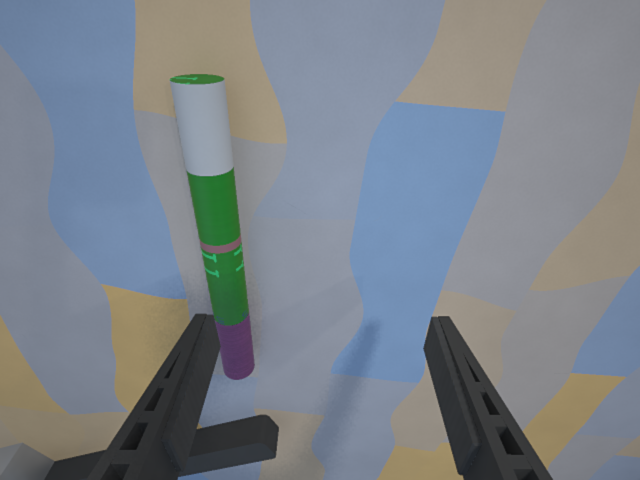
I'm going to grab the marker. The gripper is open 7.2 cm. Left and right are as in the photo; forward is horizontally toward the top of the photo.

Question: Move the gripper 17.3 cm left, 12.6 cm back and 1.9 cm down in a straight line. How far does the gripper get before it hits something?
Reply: All the way
